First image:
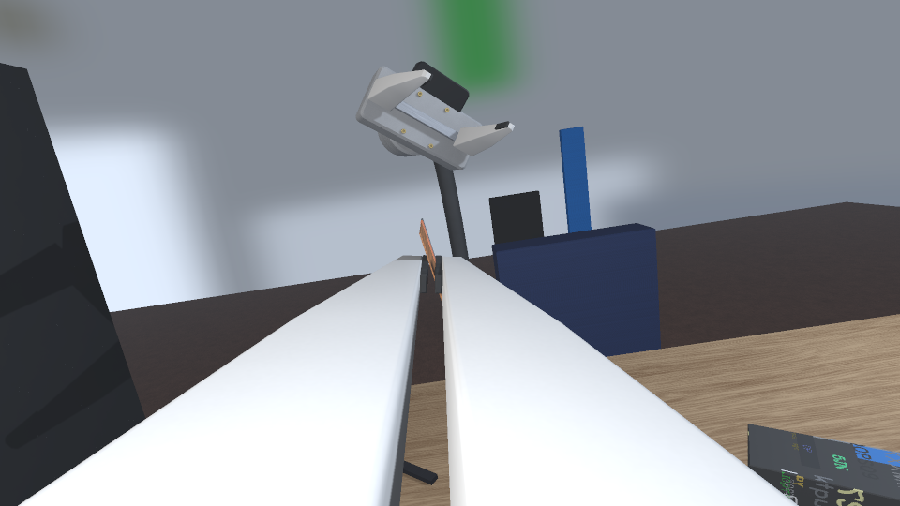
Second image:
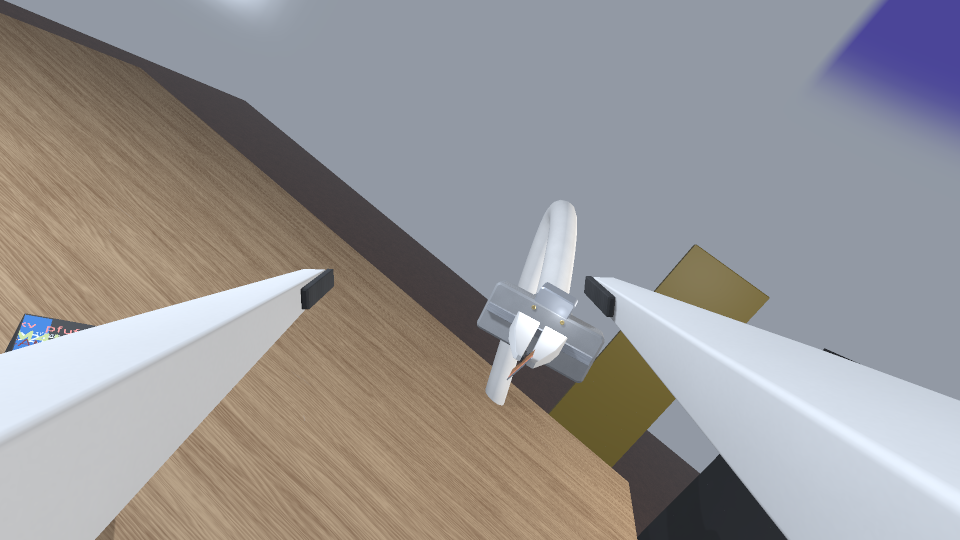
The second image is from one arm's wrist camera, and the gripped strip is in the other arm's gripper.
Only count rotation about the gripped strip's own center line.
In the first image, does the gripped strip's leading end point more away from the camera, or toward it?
away
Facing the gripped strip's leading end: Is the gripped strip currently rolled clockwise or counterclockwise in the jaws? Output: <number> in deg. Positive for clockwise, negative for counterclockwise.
19
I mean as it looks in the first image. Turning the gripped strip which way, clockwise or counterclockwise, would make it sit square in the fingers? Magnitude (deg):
clockwise, 19 degrees
